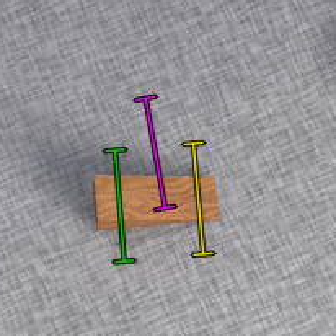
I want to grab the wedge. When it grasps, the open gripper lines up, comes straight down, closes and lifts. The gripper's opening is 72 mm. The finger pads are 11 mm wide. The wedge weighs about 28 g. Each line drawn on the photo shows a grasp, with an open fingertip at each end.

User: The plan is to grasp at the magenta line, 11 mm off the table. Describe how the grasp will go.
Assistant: A finger hits the wedge on the way in.
